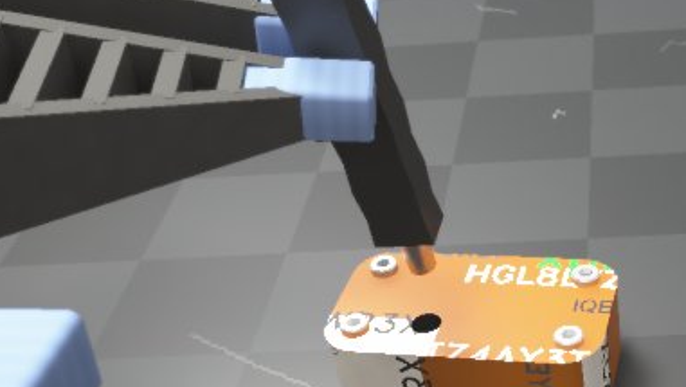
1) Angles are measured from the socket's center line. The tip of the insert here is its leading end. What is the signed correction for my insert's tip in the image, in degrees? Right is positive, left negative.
-7°
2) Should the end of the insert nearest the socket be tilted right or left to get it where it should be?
left
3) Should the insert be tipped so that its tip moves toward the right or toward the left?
Its tip should move toward the left.
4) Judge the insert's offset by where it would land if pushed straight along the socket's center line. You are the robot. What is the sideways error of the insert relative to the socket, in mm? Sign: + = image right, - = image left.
+1.5 mm
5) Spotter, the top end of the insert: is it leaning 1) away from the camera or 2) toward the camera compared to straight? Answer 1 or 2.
2
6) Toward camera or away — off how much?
1.8 mm toward the camera.
